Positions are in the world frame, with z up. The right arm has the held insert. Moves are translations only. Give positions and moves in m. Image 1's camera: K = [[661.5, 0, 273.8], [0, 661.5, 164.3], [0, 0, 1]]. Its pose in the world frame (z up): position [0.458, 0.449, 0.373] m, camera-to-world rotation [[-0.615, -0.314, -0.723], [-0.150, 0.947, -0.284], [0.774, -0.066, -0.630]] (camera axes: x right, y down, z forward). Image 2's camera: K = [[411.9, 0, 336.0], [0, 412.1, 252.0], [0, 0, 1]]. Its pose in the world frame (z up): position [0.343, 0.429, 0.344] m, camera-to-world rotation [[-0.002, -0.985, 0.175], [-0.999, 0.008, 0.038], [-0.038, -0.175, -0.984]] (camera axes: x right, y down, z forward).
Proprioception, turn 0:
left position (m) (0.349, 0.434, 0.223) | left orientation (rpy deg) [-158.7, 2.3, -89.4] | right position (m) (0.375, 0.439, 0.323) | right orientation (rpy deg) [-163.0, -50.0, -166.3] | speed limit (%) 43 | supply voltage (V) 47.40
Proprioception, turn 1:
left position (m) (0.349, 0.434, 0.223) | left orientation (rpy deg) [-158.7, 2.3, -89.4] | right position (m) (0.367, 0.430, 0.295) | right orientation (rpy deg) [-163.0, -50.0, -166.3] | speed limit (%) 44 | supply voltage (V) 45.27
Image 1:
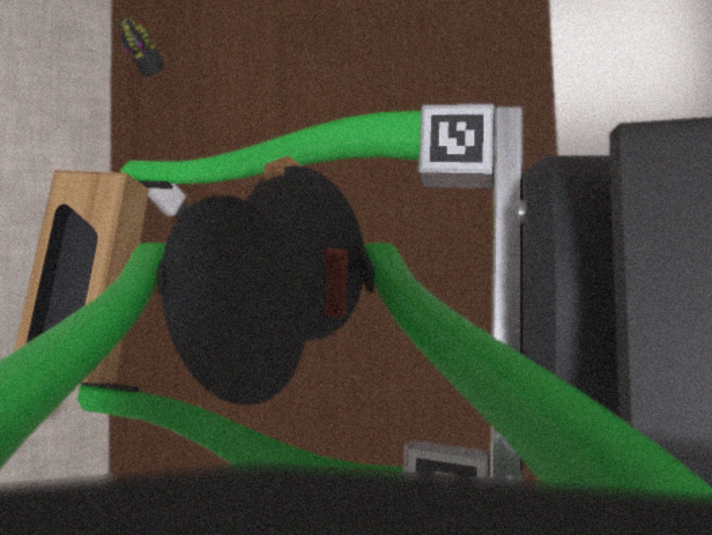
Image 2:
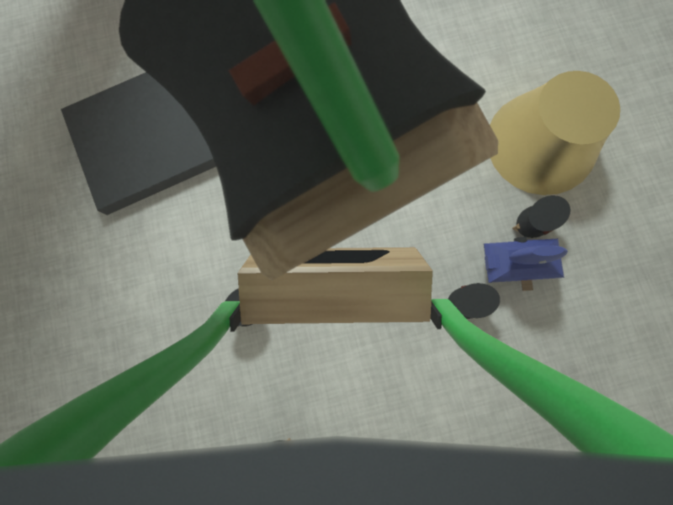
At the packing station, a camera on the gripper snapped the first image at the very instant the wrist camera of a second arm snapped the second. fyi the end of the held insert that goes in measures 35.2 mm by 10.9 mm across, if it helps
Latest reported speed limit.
44%

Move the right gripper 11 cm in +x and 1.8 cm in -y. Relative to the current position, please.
(0.110, -0.018, 0.000)

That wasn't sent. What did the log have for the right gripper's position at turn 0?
(0.375, 0.439, 0.323)
